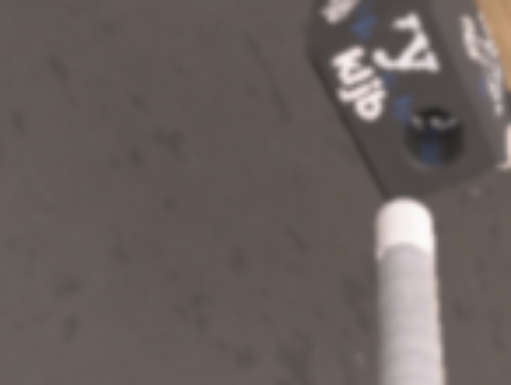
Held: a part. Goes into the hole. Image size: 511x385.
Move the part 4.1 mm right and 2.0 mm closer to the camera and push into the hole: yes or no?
No. Tilt the part's tail end 3° left, pivoting on its leading end. Then make that move, and guide it straight in.

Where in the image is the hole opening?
[432, 140]

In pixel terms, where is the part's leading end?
[403, 222]

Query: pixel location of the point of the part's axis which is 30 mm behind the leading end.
[409, 347]

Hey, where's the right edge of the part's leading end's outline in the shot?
[423, 223]

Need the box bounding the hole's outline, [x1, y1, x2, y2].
[403, 110, 462, 168]

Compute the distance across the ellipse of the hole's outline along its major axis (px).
59 px

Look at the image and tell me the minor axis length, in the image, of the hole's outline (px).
57 px

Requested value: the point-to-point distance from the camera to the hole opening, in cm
19.6 cm

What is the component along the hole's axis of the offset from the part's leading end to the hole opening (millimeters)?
20.3 mm

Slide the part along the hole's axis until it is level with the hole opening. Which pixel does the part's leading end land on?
[406, 150]
